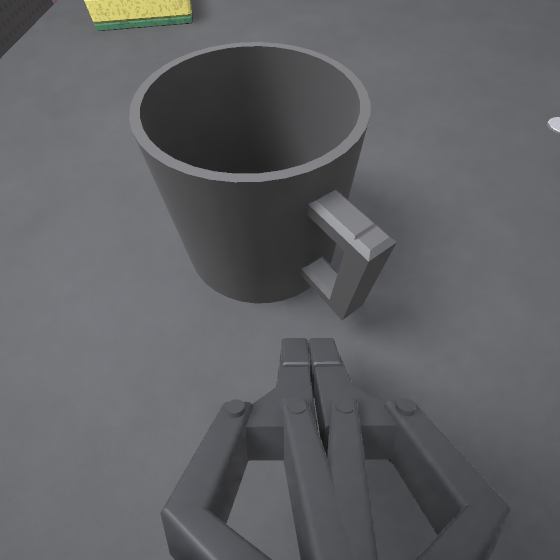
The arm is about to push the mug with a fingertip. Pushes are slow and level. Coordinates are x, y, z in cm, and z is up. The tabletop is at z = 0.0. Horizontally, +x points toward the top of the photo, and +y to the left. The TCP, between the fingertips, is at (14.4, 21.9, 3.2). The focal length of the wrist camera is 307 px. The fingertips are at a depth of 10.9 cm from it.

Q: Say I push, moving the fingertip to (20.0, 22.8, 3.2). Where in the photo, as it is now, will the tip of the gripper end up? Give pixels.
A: (281, 232)

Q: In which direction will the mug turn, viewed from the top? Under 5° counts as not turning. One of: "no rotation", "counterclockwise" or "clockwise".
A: no rotation
